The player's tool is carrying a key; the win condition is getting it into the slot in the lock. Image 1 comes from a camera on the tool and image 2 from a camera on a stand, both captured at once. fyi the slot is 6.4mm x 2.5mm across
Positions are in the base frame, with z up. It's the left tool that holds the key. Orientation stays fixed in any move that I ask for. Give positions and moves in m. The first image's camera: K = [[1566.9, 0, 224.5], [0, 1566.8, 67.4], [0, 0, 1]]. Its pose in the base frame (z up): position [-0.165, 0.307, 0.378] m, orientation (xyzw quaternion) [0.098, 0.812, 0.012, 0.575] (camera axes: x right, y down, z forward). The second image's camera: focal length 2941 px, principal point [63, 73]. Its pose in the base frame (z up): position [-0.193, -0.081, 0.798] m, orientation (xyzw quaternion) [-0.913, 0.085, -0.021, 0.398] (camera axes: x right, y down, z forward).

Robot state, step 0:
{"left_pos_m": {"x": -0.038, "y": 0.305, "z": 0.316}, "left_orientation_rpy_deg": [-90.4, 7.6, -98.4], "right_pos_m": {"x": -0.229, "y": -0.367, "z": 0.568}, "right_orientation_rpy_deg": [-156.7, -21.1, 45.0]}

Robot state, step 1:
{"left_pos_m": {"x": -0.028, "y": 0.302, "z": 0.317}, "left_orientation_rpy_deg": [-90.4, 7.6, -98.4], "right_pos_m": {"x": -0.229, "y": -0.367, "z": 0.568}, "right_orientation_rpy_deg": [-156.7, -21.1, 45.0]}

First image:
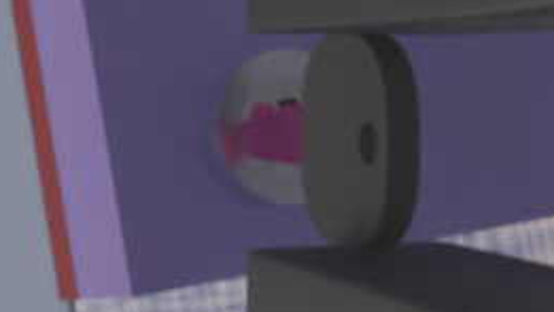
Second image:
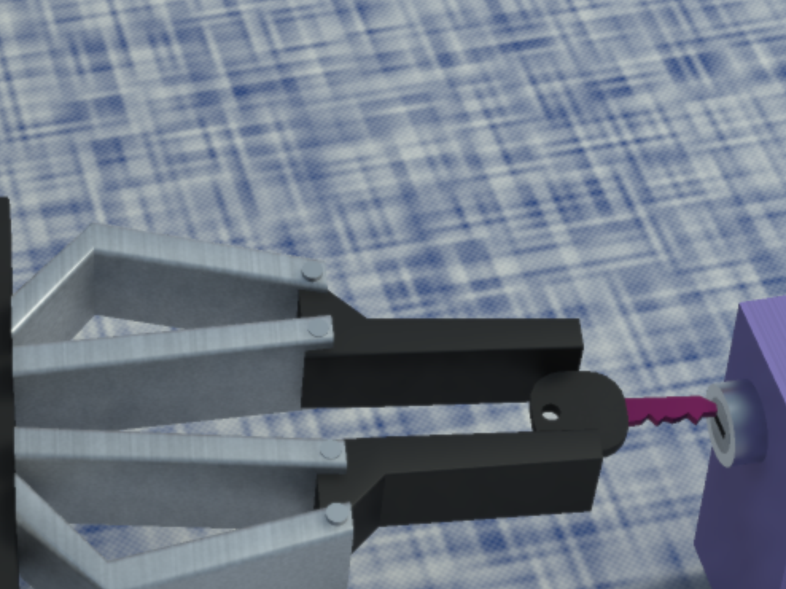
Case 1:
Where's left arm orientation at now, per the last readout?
[-90.4, 7.6, -98.4]
